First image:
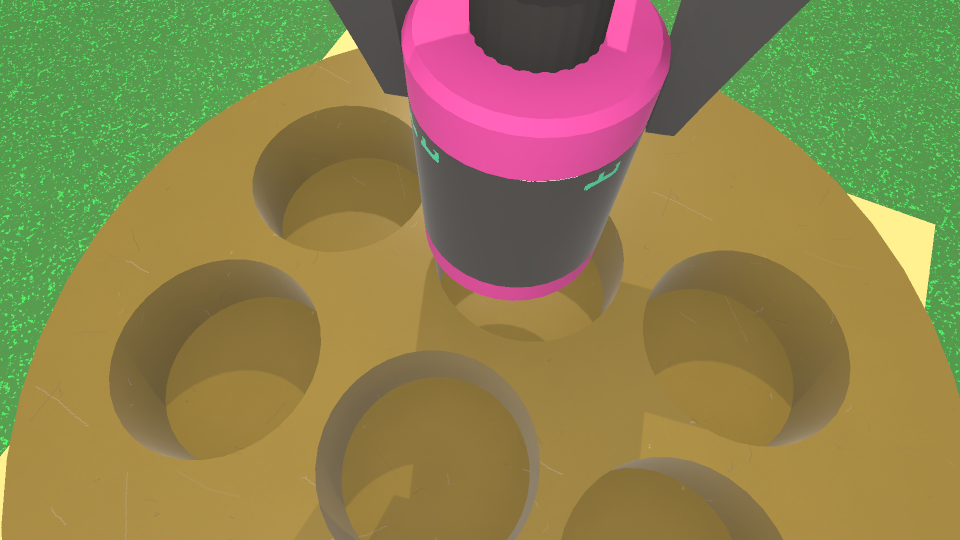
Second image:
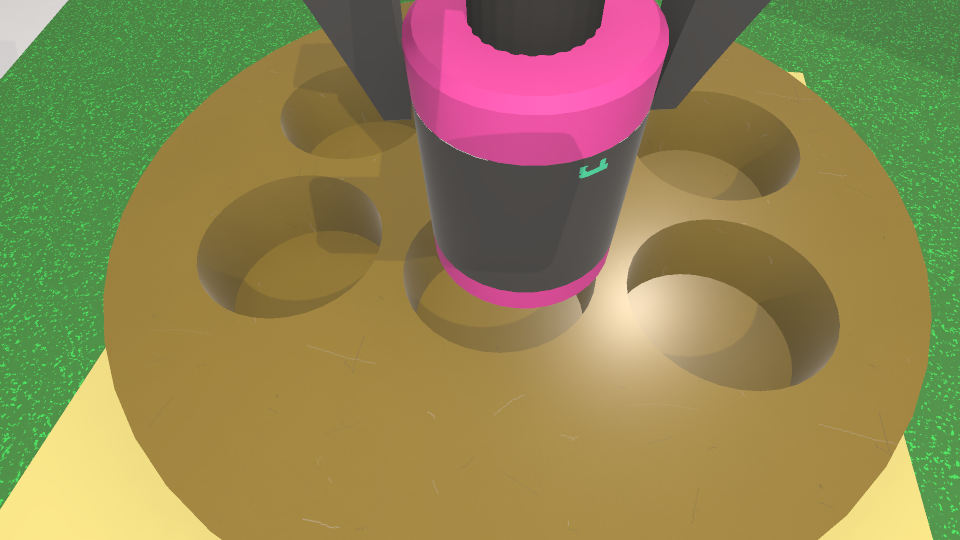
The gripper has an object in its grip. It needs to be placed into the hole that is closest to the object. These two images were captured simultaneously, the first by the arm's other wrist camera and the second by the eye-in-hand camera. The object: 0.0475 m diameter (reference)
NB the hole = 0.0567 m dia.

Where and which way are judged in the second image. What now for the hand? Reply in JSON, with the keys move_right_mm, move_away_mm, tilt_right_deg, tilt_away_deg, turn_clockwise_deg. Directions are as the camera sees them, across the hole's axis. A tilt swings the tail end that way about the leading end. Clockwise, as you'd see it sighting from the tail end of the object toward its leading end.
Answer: {"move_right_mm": -6.2, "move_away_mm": -0.9, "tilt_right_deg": 0, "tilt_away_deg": 3, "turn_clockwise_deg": 0}
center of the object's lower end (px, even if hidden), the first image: [510, 226]
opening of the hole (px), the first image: [529, 251]
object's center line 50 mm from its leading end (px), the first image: [528, 90]
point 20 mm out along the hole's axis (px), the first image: [535, 216]
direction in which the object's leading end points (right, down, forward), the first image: [-0.02, 0.47, 0.88]
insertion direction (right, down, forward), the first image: [-0.01, 0.43, 0.90]
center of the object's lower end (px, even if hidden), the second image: [521, 237]
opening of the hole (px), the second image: [499, 266]
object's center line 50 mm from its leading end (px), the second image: [529, 86]
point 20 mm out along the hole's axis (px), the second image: [499, 221]
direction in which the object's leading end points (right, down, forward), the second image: [0.03, 0.55, 0.83]
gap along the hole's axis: 12.8 mm
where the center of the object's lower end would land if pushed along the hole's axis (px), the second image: [520, 264]
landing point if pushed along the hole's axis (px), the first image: [508, 247]
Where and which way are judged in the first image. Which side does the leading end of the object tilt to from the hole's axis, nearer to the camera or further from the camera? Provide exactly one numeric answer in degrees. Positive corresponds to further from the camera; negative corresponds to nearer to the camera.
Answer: -3
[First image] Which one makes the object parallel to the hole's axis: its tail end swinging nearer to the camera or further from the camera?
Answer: nearer
